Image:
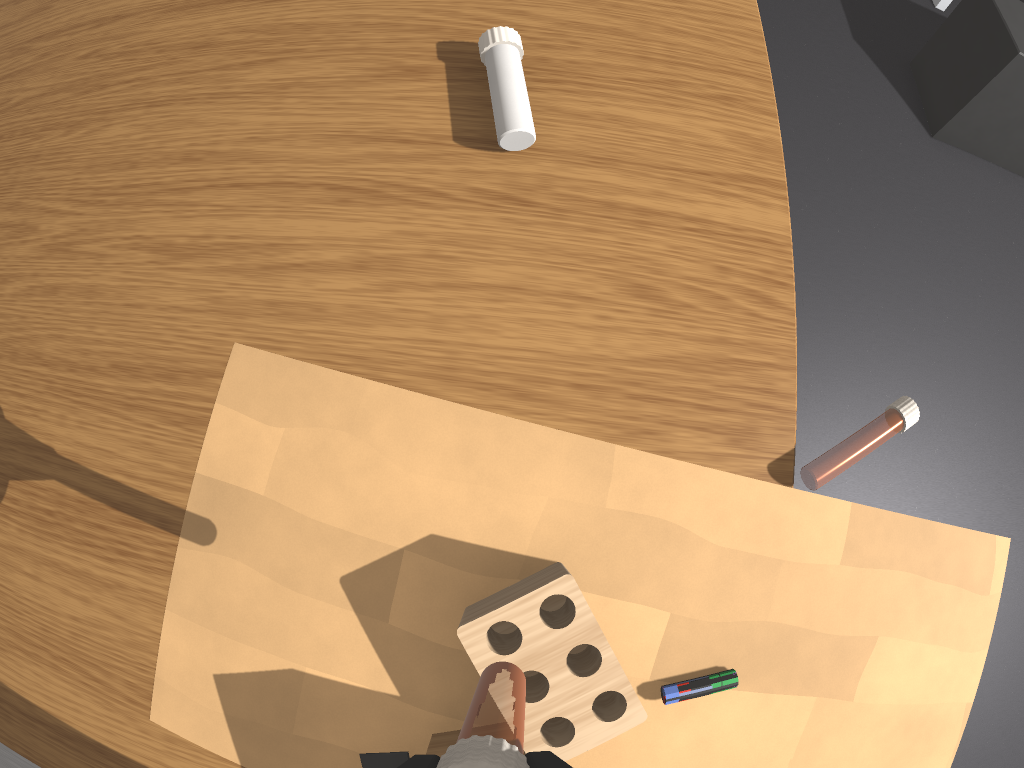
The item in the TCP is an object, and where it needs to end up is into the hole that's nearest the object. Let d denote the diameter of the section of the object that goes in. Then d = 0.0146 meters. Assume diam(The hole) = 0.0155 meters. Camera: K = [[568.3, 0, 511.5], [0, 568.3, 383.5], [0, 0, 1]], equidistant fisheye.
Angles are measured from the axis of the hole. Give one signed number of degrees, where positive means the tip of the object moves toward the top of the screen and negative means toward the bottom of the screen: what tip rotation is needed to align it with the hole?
3
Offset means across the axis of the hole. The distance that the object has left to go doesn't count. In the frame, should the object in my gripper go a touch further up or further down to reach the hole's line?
down
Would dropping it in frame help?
Yes
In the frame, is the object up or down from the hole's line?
It's up from the line in the frame.
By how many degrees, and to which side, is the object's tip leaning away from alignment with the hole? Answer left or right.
2 degrees, right
